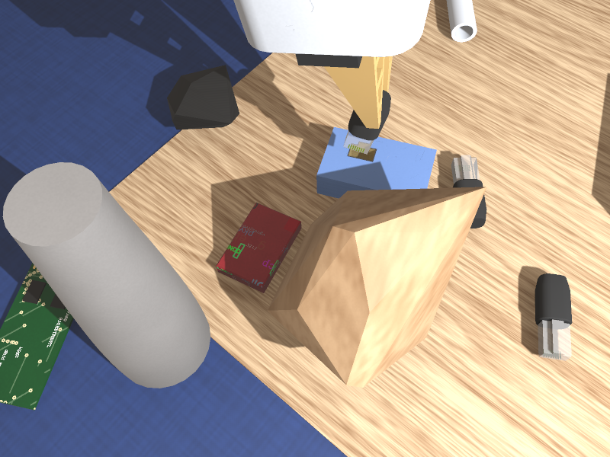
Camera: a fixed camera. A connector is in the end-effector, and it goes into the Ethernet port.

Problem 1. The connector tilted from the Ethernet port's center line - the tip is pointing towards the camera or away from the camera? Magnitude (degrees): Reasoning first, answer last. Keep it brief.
Tip at (356, 145)
10 mm back along its center line: (361, 133)
If it were straight, that would be at (357, 131)
The difference has a component of 1.7 px towards the camera
At about 1.77 px/mm, that's 1.7 / 1.77 = 1.0 mm
Its tail end leans asin(1.0 / 10) = 6° that way, so its tip points away from the camera
=> 6 deg away
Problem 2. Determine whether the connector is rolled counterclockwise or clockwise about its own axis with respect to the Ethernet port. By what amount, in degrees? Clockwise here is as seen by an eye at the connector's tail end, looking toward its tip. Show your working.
Across its tip, its midline runs from (344, 141) to (368, 148)
Matched to the Ethernet port, that would run from (344, 140) to (368, 149)
So it's rolled about 2° counterclockwise
=> 2 deg counterclockwise
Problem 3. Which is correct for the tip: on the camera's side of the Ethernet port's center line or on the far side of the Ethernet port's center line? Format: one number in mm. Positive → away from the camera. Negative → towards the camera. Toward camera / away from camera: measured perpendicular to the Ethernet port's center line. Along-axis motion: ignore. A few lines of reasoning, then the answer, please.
Tip at (356, 145), Ethernet port at (362, 152)
Gap along the axis ≈ 19.9 mm
Pushed straight in, it lands at (354, 169)
Its miss has a component of 17.5 px towards the camera
Scale that way ≈ 1.64 px/mm
Offset = 17.5 / 1.64 = 10.7 mm
=> -10.7
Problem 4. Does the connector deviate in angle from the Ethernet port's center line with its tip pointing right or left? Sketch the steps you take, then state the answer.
Tip at (356, 145)
10 mm back along its center line: (361, 133)
If it were straight, that would be at (357, 131)
The difference has a component of 4.1 px right
At about 2.23 px/mm, that's 4.1 / 2.23 = 1.8 mm
Its tail end leans asin(1.8 / 10) = 10° that way, so its tip points left
=> Left
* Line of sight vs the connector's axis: 33 deg
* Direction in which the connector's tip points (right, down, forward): [-0.14, 0.37, 0.92]
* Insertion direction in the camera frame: [0.03, 0.48, 0.88]
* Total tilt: 12 deg
